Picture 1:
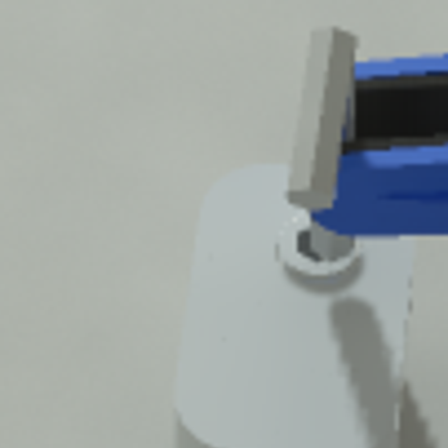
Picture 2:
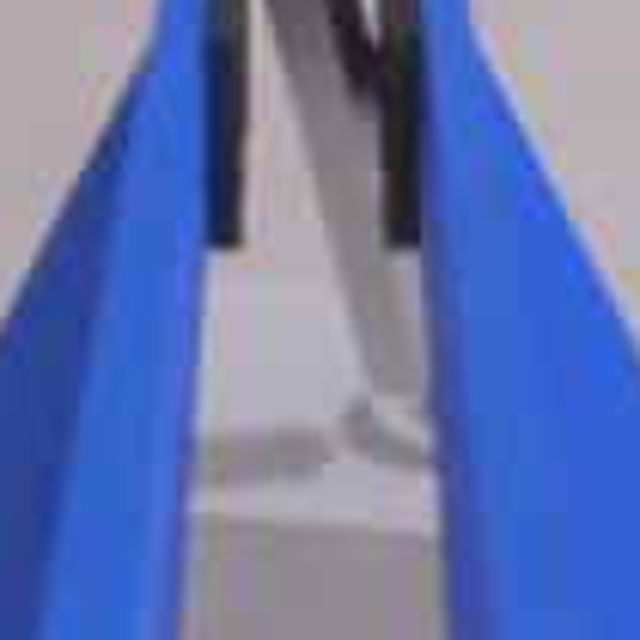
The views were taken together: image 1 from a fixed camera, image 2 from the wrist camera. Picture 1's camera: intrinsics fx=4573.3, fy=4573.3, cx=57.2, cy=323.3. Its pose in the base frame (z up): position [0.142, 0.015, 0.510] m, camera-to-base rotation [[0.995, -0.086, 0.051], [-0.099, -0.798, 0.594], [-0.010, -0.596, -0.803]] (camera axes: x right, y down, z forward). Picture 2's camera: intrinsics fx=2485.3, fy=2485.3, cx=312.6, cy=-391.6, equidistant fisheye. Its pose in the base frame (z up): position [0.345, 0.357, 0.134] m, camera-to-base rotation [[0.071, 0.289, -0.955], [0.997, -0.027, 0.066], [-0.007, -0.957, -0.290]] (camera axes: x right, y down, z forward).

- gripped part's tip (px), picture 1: (333, 242)
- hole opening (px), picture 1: (318, 243)
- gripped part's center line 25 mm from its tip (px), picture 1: (332, 160)
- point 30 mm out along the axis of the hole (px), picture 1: (327, 97)
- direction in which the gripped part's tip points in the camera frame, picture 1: [0.06, 0.40, 0.92]
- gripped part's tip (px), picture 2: (410, 375)
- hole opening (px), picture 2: (446, 401)
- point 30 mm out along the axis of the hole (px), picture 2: (454, 4)
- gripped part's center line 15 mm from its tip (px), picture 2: (359, 180)
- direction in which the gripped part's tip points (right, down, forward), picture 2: [0.23, 0.95, 0.22]
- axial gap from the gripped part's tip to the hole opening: 3.3 mm
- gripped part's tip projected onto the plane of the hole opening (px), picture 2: (410, 416)
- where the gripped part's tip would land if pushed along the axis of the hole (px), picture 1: (332, 258)
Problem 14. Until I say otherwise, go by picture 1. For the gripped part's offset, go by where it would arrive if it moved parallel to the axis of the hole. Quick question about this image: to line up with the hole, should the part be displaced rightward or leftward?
It should be displaced leftward.
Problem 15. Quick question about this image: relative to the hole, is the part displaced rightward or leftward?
It's displaced rightward.
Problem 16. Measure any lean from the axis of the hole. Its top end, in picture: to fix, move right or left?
right
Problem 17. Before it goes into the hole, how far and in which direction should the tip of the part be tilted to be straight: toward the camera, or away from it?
13.4° toward the camera
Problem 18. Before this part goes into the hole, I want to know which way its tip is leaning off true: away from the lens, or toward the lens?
Away from the lens
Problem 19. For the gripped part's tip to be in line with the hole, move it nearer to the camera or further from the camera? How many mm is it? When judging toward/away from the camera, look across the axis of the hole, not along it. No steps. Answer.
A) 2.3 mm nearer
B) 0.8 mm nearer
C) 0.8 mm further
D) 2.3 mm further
D
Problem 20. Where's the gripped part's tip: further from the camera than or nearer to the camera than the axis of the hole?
nearer
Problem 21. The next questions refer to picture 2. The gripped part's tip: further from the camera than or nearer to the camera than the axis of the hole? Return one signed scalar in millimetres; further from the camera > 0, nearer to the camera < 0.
-1.8
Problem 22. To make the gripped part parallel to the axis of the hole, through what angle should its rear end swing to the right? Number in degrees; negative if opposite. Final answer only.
13.2
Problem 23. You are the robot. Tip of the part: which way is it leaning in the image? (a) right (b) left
a
